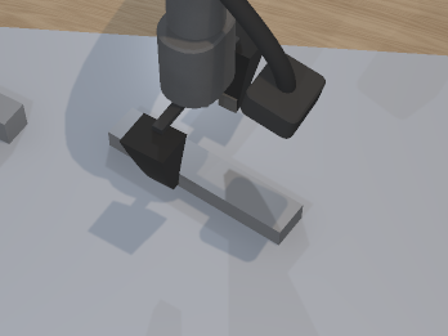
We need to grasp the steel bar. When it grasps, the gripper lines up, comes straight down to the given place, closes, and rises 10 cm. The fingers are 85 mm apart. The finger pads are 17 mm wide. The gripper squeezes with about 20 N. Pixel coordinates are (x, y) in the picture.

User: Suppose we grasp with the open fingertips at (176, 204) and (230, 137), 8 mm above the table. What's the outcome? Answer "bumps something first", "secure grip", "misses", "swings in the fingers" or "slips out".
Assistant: secure grip
